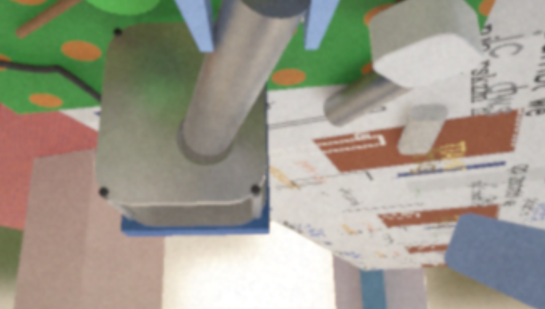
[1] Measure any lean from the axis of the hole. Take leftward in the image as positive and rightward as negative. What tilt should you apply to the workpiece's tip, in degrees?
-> -15°
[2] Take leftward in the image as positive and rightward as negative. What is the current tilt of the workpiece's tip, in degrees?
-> 15°
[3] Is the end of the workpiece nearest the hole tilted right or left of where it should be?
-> left
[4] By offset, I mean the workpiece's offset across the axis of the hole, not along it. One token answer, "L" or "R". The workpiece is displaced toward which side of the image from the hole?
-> R
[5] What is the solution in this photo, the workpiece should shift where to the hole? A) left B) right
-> A
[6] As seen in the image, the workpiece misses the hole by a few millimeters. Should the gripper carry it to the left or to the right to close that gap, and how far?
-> To the left, 1 mm
